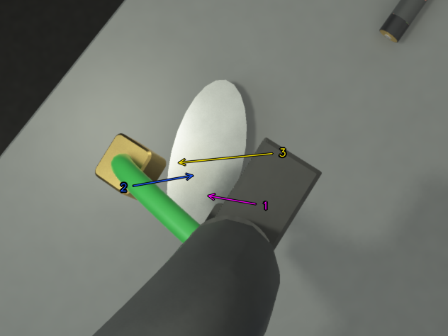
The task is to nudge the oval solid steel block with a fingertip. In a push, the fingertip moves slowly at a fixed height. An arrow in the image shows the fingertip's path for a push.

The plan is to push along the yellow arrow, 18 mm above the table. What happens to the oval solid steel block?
It slides along with almost no turn.

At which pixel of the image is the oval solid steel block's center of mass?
(207, 159)

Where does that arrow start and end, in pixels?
From (272, 153) to (179, 162)
